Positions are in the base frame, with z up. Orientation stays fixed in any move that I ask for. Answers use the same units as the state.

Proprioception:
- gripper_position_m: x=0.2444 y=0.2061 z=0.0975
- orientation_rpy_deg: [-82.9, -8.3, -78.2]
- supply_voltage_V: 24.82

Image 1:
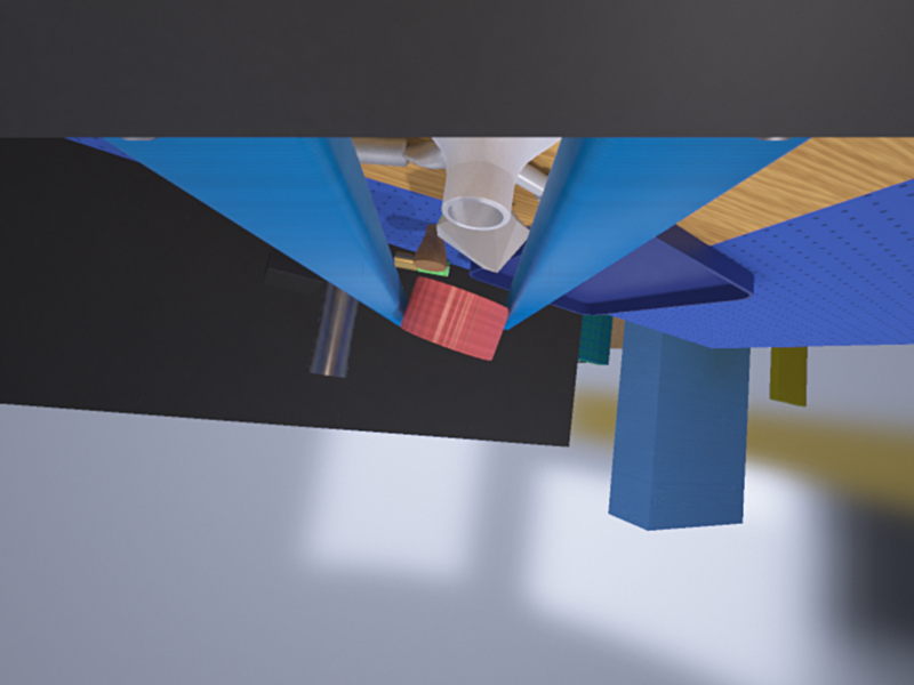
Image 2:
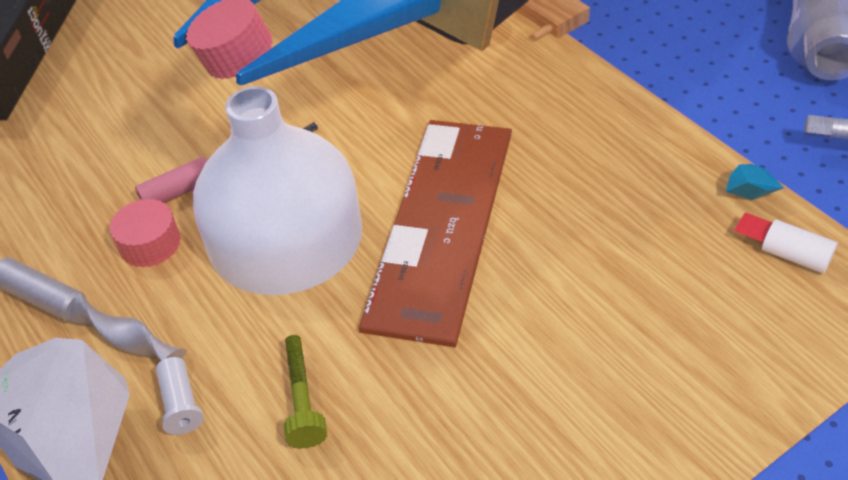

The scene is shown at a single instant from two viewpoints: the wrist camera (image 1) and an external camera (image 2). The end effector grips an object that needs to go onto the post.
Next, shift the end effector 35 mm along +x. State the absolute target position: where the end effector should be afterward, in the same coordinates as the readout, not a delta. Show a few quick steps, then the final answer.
Now at x=0.2444 y=0.2061 z=0.0975
Move by x=0.0350 y=0.0000 z=0.0000
x: 0.2444 + 0.0350 = 0.2794
y: 0.2061 + 0.0000 = 0.2061
z: 0.0975 + 0.0000 = 0.0975
So: x=0.2794 y=0.2061 z=0.0975
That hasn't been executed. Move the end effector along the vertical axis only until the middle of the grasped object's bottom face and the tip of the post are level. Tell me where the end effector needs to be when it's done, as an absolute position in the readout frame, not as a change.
x=0.2444 y=0.2061 z=0.0756
